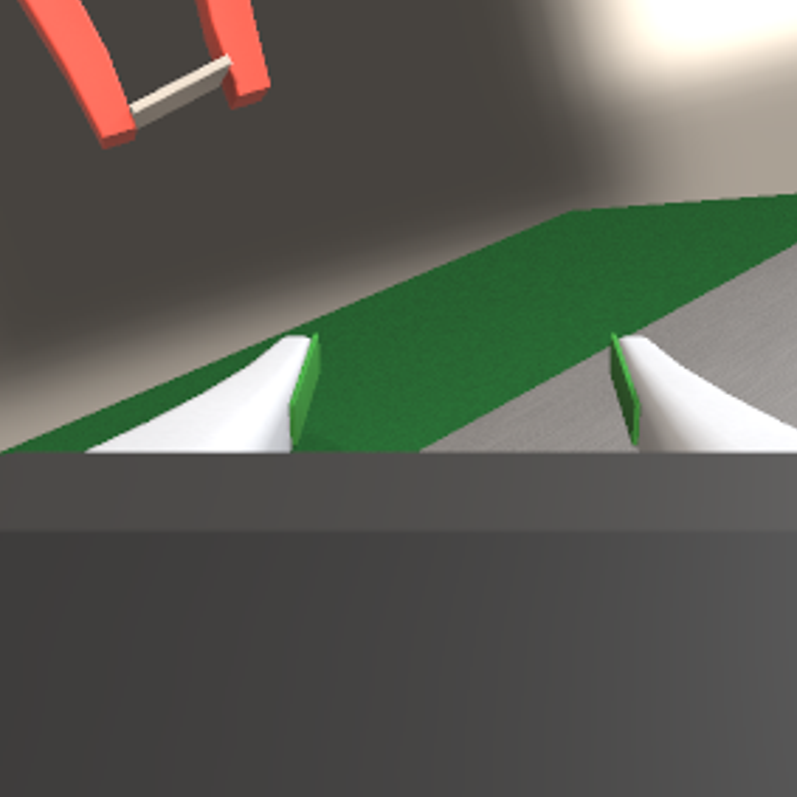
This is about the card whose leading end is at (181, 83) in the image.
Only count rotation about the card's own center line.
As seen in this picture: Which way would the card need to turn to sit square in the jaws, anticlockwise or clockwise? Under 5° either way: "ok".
Clockwise
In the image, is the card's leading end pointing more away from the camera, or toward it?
Toward
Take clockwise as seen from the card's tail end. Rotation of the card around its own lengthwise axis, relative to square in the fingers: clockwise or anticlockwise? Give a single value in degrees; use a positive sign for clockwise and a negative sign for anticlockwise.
10
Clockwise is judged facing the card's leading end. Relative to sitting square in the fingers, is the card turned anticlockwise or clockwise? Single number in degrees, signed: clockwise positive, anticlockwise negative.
-10
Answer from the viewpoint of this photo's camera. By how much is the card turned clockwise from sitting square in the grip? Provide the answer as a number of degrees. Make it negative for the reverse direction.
-10
